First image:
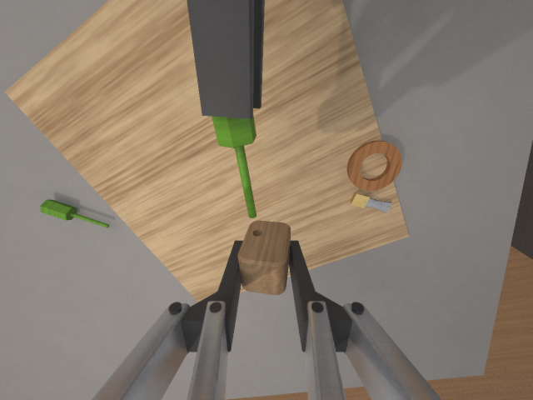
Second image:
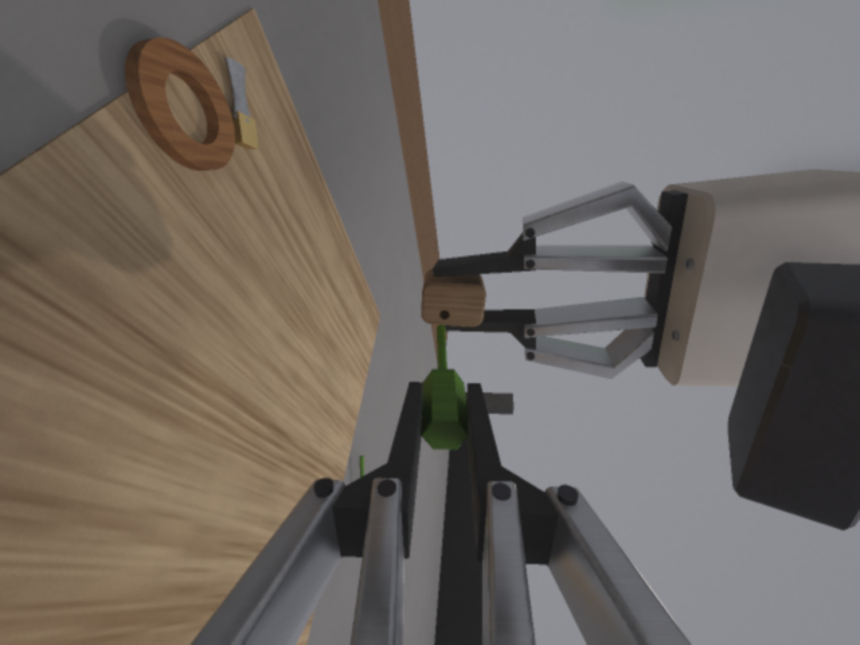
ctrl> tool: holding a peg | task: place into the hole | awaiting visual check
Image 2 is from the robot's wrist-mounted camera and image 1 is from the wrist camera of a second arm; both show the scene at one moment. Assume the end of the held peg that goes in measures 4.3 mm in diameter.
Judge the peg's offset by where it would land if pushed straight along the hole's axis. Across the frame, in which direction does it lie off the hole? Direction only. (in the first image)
left
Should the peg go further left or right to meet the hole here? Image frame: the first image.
right
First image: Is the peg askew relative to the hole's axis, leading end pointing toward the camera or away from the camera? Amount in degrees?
1 deg away
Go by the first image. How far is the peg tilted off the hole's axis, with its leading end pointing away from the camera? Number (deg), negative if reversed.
1
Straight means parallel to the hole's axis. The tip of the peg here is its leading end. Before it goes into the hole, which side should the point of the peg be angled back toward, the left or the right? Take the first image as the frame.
It should be angled back toward the left.
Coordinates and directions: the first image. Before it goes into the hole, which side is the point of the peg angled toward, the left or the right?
It's angled toward the right.
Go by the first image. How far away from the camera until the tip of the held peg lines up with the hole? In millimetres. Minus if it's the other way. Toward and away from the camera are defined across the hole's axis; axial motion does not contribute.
-2.2
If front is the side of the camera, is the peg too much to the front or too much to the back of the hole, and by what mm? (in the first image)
Too much to the back, 2.2 mm.
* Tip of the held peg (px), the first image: (252, 215)
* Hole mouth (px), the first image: (257, 232)
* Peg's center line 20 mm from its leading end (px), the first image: (246, 183)
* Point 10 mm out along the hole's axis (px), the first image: (256, 218)
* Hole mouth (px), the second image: (444, 314)
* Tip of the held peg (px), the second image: (440, 328)
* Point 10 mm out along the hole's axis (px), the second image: (444, 323)
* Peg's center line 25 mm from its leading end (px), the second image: (442, 358)
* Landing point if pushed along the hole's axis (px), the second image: (441, 319)
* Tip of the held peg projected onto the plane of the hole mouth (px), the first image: (253, 230)
